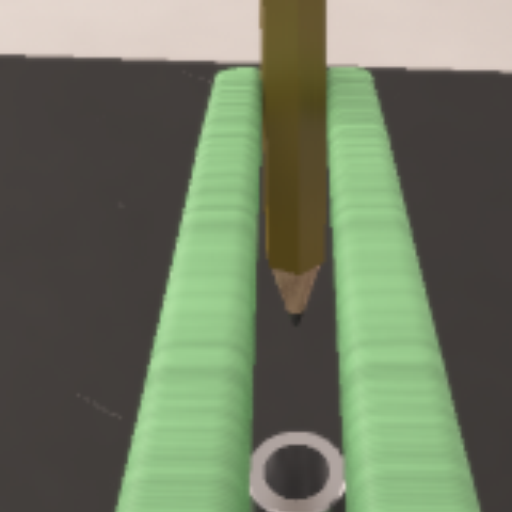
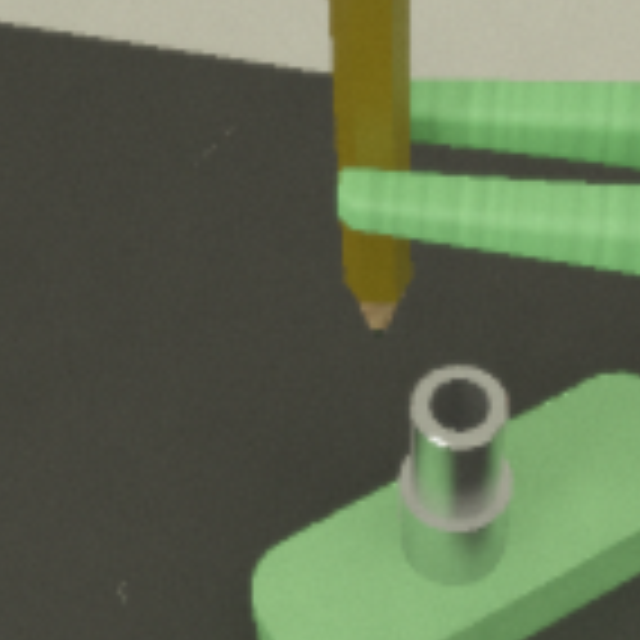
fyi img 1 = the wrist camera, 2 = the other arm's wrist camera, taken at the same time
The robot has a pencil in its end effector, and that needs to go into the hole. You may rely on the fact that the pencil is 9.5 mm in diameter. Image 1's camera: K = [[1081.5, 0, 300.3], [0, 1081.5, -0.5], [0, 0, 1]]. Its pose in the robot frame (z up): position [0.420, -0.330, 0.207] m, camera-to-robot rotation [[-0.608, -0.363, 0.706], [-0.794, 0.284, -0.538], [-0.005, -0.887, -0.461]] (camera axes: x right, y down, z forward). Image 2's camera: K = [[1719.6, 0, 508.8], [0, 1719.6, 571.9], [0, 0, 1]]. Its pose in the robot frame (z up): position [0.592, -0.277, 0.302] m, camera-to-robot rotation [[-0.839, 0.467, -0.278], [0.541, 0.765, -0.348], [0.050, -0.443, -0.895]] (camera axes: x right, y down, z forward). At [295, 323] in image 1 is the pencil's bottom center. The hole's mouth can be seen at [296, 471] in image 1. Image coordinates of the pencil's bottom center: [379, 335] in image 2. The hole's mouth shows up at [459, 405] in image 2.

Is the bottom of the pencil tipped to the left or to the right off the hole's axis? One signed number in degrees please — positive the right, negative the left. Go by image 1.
0
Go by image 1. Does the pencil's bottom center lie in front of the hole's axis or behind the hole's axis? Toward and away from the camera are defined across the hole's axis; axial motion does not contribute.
Behind
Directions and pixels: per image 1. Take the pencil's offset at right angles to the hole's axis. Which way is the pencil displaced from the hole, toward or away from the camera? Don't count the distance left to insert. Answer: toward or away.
away
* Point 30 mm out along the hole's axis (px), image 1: [294, 321]
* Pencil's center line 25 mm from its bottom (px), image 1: [294, 192]
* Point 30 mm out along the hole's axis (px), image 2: [464, 294]
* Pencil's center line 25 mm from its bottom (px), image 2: [376, 231]
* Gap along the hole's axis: 18 mm
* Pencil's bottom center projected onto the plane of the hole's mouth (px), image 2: [381, 397]
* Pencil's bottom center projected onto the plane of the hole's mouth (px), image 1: [296, 405]
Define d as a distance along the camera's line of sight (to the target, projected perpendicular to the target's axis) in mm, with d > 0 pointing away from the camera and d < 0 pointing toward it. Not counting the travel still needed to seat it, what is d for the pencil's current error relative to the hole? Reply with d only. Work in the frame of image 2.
1
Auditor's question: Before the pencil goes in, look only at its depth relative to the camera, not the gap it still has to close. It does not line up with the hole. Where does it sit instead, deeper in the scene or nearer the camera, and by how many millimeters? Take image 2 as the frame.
Deeper in the scene, 1 mm
